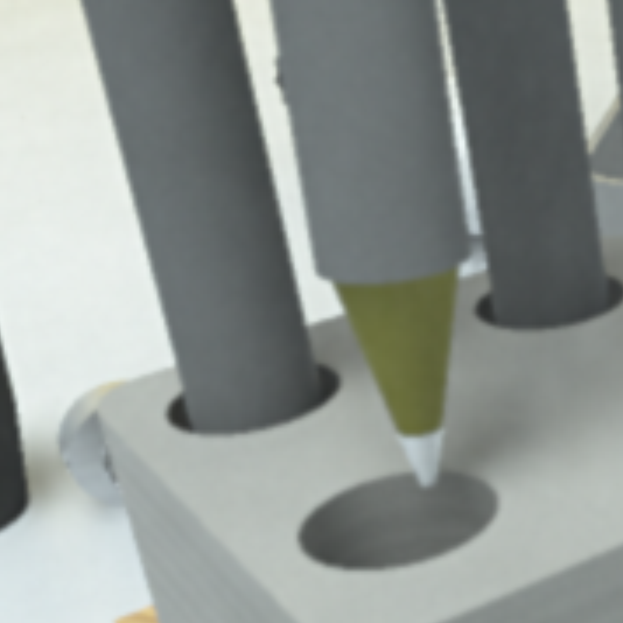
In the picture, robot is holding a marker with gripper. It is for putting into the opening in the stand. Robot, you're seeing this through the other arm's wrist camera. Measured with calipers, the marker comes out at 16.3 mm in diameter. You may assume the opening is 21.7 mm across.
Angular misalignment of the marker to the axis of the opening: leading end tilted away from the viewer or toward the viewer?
toward
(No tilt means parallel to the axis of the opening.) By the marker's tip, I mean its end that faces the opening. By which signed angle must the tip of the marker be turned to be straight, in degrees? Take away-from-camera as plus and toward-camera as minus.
+6°
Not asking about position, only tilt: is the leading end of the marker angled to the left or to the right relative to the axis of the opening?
left
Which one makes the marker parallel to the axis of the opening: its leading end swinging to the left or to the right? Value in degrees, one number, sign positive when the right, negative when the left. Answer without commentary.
+2
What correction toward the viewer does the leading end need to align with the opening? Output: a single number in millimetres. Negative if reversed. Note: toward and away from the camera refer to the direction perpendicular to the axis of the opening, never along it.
+3
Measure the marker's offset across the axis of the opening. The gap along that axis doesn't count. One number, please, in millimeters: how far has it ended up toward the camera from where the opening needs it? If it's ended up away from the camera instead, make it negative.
-3 mm
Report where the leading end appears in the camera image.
(428, 482)
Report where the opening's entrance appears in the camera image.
(399, 518)
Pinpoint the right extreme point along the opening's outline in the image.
(498, 497)
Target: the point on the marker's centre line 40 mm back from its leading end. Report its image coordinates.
(373, 128)
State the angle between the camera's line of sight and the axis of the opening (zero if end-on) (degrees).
62°
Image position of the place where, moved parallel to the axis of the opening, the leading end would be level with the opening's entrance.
(431, 499)
